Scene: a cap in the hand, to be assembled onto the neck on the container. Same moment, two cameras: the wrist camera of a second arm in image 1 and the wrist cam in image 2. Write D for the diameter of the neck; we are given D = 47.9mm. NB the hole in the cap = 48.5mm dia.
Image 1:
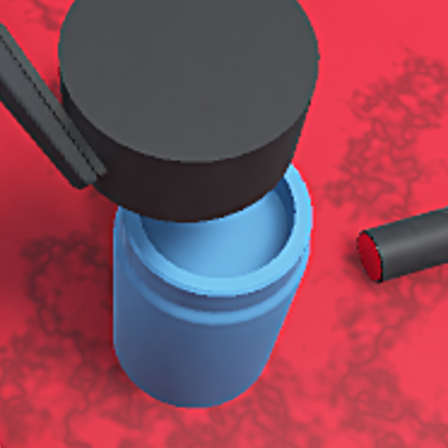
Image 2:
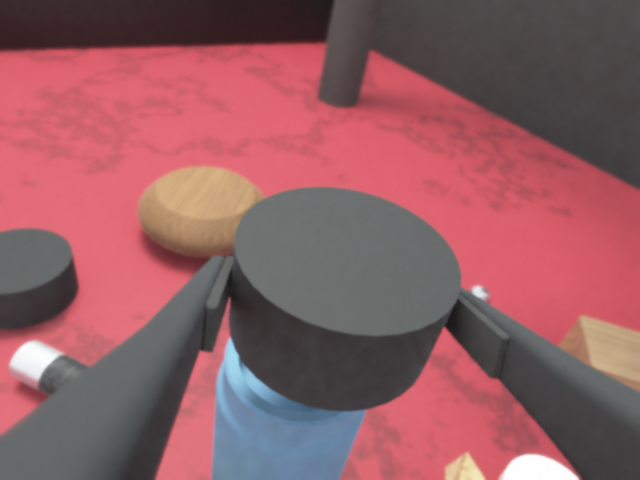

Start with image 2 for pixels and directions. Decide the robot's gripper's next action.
Shift the cap 6.2 mm to the left and 10.8 mm further from the camera. Then push it straight on.

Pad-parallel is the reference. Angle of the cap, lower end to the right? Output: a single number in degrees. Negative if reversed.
0
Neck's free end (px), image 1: [217, 207]
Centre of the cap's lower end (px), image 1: [181, 119]
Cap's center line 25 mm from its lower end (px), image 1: [189, 51]
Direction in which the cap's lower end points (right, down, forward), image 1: [-0.05, 0.45, 0.89]
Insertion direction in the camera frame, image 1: [-0.05, 0.45, 0.89]
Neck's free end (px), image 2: [299, 356]
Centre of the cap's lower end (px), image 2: [330, 322]
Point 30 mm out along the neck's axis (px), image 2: [314, 290]
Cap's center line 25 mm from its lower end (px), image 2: [349, 249]
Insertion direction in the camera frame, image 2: [-0.17, 0.78, 0.60]
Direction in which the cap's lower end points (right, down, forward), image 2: [-0.17, 0.78, 0.60]
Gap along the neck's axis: 30.1 mm
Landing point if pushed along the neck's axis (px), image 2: [312, 389]
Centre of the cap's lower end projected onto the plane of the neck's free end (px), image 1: [174, 184]
